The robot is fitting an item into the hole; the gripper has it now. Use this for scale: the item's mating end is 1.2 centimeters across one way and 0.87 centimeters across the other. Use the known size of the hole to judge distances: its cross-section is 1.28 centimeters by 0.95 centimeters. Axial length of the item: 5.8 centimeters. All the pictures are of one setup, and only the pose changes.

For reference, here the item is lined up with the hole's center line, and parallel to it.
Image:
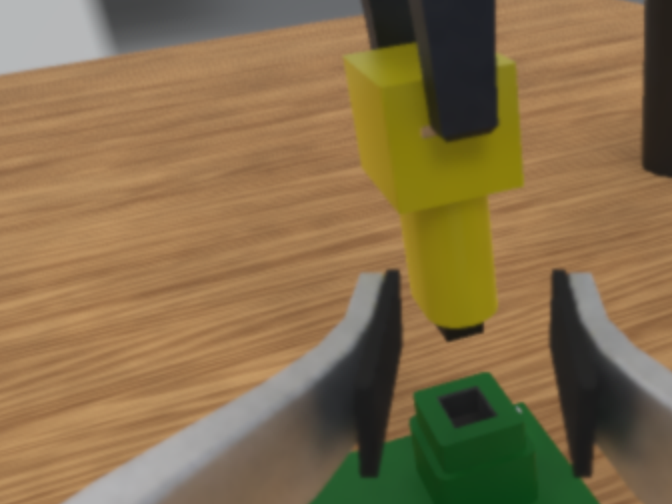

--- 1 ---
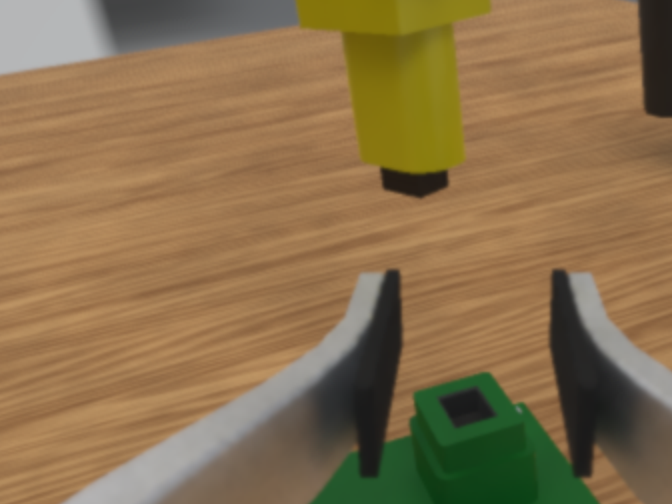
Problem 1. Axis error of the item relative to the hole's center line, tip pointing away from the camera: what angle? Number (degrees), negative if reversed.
-2
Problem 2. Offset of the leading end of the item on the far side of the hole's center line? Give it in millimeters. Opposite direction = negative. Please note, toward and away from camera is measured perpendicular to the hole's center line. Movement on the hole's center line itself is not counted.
14.3
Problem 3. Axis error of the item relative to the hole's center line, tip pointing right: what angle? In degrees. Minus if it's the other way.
-1
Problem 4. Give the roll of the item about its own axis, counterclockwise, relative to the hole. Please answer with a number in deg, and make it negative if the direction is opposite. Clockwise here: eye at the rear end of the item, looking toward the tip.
28
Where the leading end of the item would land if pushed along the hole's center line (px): x=441, y=376

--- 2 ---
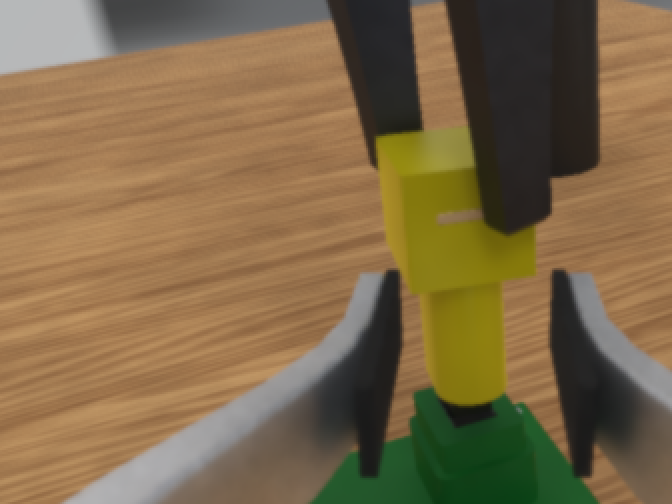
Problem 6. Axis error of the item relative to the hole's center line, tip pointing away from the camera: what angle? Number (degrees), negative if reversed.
-3
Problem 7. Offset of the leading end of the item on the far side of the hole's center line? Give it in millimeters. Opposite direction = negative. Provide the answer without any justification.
-5.7
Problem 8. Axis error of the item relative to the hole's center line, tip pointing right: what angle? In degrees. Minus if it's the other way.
-3
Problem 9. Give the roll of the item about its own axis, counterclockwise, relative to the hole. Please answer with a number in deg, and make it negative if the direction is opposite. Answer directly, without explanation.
-5
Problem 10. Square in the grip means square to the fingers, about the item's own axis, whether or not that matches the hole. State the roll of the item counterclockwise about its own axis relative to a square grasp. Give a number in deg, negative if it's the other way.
-20
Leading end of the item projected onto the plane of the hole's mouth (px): x=469, y=420

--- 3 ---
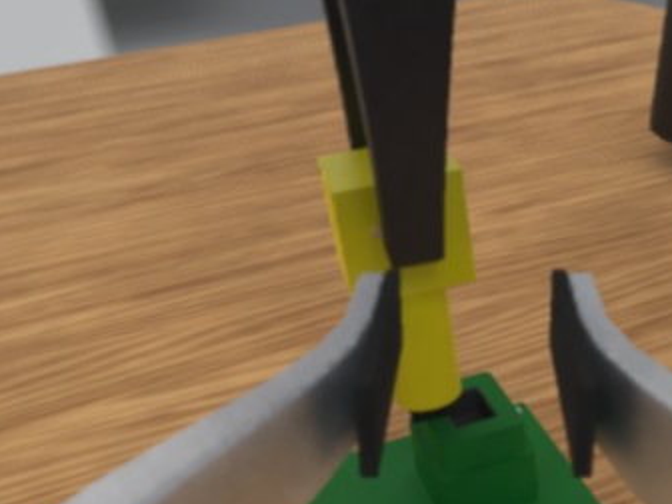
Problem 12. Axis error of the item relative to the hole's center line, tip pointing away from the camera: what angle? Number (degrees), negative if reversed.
-4
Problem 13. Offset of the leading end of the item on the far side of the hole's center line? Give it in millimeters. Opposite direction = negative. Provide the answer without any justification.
-1.5
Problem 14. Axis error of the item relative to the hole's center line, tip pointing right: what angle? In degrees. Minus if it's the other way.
1
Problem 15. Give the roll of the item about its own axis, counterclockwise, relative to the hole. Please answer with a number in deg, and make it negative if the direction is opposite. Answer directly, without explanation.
-5
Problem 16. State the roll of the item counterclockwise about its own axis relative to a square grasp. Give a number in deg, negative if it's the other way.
0
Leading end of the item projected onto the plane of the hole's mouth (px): x=428, y=415

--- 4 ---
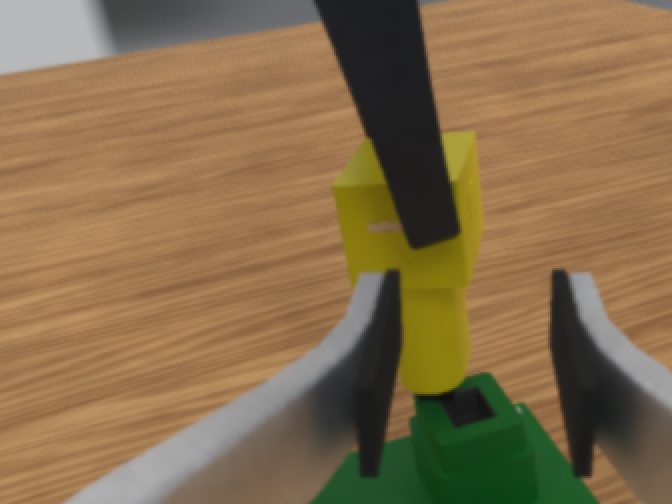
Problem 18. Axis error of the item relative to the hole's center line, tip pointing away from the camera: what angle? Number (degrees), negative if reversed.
0
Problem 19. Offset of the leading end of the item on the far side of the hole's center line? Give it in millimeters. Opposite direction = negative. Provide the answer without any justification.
8.2
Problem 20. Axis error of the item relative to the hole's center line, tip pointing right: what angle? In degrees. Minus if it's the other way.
0
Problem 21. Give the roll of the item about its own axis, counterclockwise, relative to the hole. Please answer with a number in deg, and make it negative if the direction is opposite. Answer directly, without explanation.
-27
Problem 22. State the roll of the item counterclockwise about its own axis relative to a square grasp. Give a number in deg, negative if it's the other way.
-20
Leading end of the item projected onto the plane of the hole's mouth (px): x=440, y=390

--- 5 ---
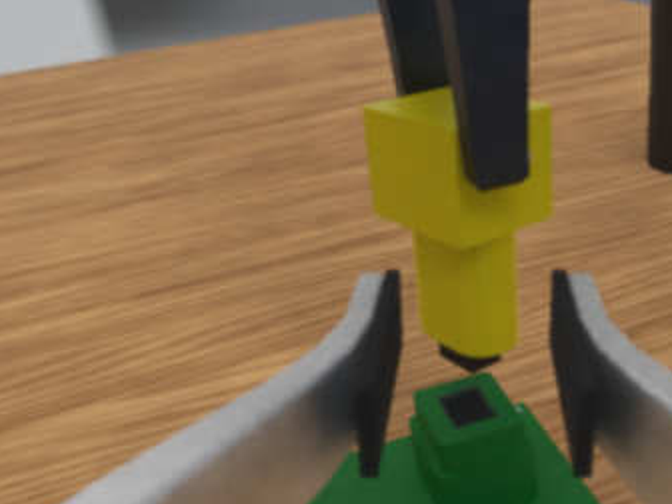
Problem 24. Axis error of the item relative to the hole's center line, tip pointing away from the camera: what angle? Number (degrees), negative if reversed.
-3
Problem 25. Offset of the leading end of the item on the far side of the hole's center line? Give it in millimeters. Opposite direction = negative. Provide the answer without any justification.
2.8
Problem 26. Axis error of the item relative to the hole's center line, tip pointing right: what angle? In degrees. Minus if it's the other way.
-3
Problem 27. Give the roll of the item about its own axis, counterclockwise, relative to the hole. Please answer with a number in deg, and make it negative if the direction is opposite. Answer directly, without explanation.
20
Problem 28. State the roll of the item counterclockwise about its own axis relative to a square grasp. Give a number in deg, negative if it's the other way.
20
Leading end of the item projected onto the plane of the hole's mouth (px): x=474, y=398

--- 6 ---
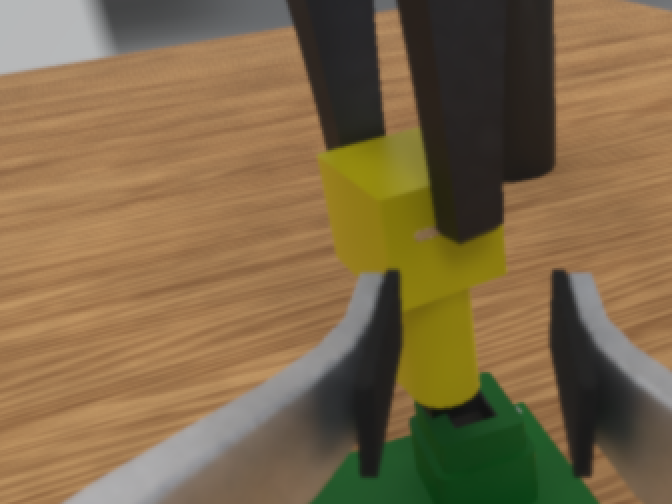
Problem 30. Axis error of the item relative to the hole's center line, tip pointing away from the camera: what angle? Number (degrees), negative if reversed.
2
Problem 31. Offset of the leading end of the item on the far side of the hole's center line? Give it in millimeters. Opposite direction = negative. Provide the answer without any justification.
-2.4
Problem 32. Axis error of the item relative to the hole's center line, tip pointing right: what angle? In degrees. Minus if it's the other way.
0
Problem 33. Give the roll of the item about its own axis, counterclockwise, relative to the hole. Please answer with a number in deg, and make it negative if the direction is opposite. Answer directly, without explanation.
10
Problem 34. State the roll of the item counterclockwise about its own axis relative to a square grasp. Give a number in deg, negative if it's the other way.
-7
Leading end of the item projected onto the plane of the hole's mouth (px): x=439, y=416
